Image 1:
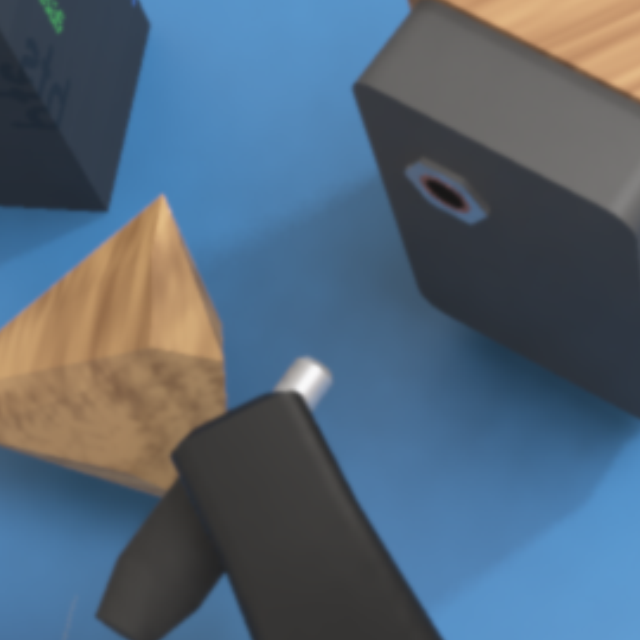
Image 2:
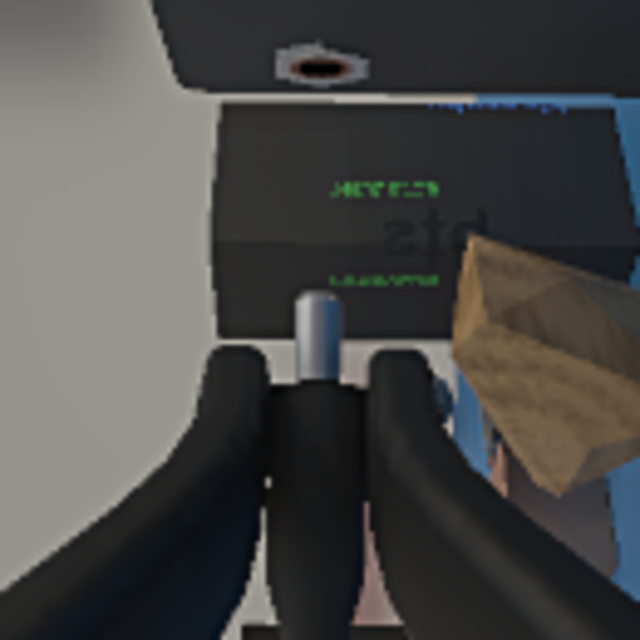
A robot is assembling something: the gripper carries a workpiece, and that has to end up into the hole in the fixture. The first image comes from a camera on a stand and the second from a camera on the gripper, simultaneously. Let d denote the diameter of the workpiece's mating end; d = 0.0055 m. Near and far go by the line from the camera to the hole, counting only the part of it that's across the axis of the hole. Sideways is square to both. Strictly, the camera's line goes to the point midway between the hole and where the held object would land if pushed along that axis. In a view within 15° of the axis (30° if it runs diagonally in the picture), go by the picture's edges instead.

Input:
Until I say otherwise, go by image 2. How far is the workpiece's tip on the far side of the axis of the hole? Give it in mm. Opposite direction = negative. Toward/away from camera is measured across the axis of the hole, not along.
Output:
0.0
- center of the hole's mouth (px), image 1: [445, 194]
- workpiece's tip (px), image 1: [318, 366]
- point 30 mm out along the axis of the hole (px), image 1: [312, 374]
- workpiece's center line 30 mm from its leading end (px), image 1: [172, 563]
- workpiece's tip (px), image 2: [318, 295]
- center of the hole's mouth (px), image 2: [321, 68]
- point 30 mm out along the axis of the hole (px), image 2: [318, 306]
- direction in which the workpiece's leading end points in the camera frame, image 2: [0.02, -0.98, 0.20]
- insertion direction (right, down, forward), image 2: [0.02, -0.98, 0.20]
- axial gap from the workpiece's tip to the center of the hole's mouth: 28.7 mm
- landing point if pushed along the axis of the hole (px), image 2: [321, 68]
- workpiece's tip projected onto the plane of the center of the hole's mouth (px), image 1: [445, 194]
